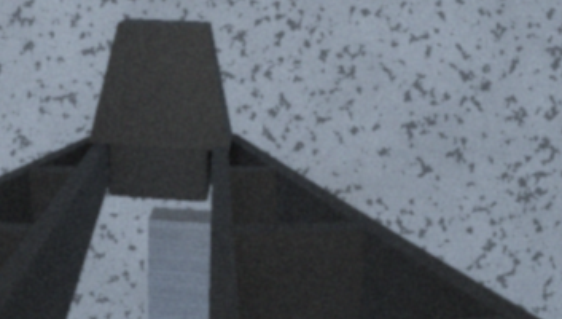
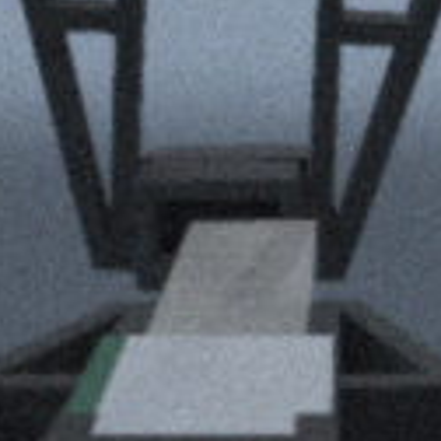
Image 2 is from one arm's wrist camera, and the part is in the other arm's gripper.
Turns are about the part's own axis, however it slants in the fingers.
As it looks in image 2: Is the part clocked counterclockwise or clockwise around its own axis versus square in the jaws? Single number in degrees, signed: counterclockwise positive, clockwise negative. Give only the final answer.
4
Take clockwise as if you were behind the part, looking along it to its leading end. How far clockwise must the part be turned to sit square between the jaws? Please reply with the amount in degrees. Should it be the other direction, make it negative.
-4
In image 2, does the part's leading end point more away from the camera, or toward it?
toward
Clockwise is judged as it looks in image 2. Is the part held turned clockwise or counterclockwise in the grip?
counterclockwise
